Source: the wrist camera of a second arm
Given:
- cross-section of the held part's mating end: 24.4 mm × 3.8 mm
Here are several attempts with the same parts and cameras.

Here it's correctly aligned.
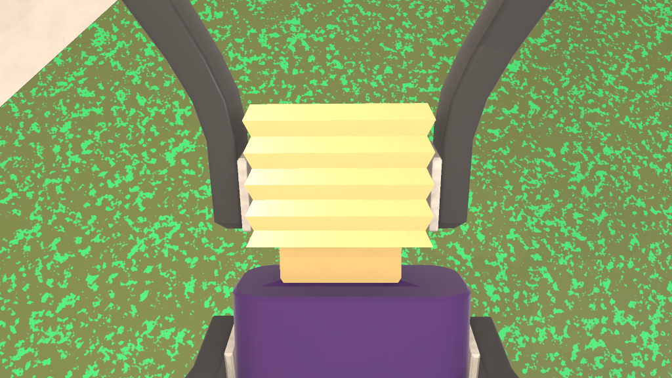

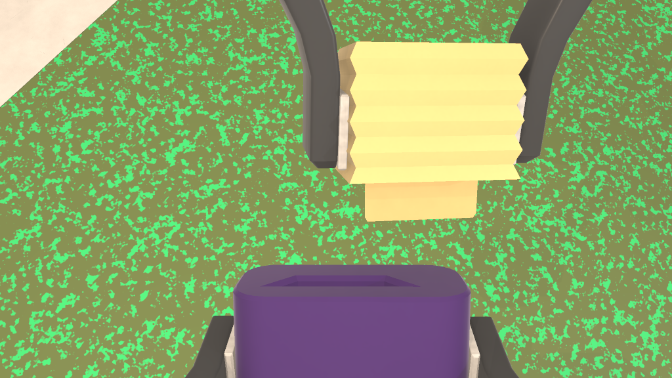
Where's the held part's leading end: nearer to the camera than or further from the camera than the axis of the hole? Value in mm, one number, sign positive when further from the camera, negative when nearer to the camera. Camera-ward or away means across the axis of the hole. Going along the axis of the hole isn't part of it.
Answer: 8.5
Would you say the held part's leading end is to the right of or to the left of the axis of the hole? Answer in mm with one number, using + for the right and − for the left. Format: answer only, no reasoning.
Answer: 16.2
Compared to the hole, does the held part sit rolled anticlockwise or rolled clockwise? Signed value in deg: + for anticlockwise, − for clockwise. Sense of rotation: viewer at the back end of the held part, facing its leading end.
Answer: 9.9
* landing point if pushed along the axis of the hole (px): (417, 269)
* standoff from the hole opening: 11.6 mm

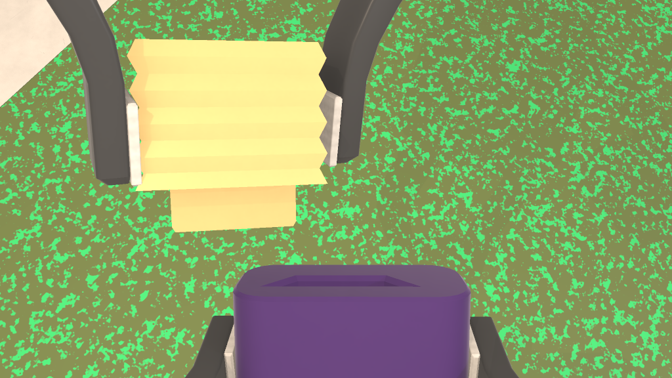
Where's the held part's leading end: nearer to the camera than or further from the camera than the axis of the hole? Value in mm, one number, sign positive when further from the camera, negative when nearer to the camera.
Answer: 2.7
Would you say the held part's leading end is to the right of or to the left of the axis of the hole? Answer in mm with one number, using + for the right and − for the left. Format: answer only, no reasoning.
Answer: -21.2
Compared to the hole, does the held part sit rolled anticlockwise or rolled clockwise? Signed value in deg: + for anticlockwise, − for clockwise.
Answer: 13.4
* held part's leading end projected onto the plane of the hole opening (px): (237, 280)
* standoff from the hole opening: 11.2 mm

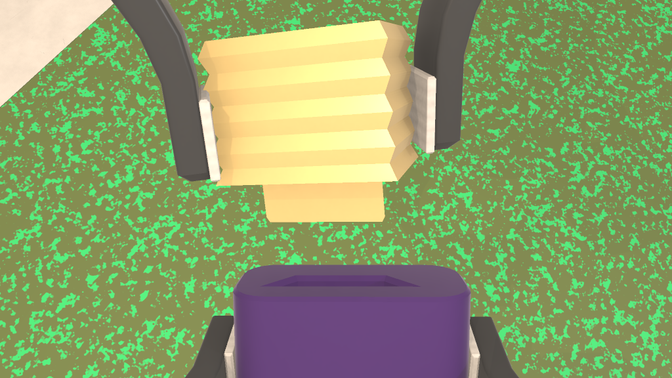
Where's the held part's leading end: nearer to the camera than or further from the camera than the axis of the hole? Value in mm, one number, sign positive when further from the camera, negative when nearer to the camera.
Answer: -1.7
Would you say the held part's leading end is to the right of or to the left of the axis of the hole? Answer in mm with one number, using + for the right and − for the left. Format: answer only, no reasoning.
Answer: -2.6
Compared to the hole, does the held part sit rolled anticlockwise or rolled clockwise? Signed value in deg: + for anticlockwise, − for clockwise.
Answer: -15.9
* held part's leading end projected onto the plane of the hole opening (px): (327, 283)
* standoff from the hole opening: 13.3 mm

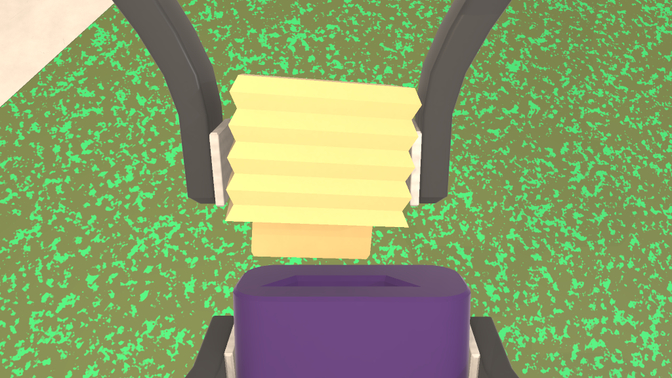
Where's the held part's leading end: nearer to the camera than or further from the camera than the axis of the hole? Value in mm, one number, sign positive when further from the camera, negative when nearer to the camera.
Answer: 2.4
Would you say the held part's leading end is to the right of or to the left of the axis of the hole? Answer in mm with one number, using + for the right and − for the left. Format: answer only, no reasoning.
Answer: -6.2
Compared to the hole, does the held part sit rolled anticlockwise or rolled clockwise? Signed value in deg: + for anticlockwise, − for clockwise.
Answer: 9.4
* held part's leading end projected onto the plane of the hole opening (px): (310, 277)
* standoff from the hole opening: 4.9 mm

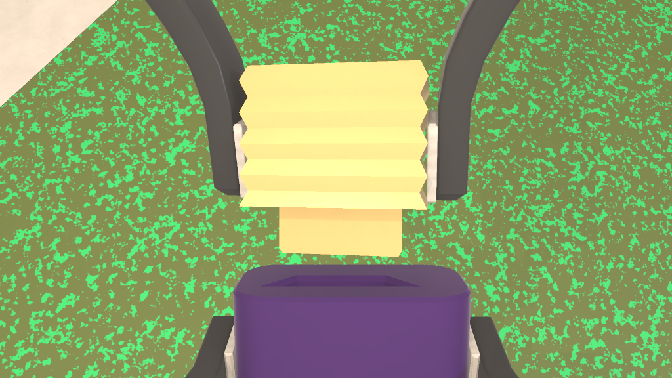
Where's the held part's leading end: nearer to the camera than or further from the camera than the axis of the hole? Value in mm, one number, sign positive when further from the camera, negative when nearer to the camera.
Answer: -2.3
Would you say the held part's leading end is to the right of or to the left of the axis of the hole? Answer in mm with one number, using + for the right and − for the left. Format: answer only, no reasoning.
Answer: 0.0
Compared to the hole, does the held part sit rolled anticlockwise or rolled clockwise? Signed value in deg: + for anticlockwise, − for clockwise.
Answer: -8.9
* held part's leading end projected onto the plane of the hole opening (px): (340, 284)
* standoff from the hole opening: 6.4 mm

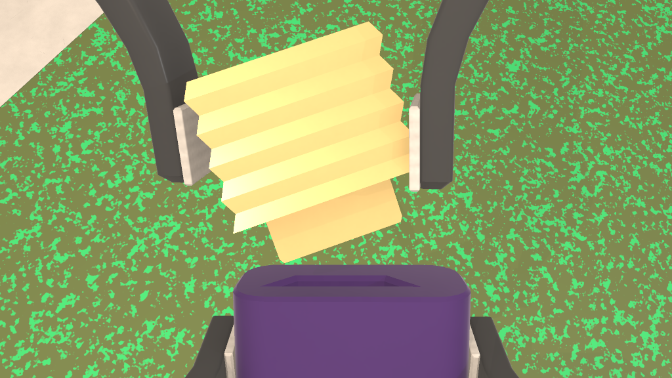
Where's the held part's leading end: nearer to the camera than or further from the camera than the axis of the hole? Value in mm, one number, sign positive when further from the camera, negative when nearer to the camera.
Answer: -6.2
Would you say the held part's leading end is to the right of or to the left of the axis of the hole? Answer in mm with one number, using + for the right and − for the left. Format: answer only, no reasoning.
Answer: 0.3
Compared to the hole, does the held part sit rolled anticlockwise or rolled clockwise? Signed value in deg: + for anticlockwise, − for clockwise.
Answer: 7.0
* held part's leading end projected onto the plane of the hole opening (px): (342, 290)
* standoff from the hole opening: 10.0 mm

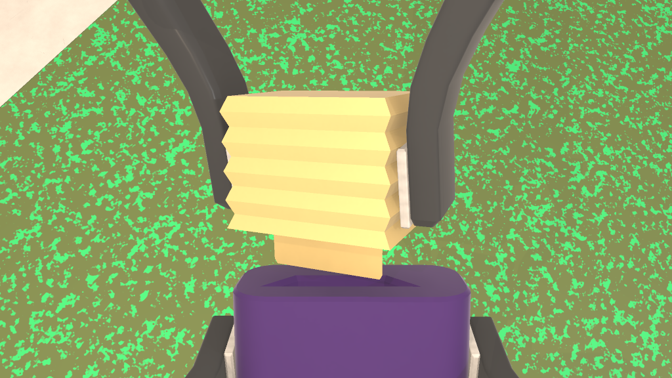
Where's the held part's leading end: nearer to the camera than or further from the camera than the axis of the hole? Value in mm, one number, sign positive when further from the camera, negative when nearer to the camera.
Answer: 1.5
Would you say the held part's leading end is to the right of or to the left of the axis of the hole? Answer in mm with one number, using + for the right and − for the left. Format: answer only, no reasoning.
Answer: -2.1
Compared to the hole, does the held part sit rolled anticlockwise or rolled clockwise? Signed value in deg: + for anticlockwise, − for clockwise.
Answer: -23.7
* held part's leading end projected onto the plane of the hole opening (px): (330, 278)
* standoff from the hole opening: 2.3 mm
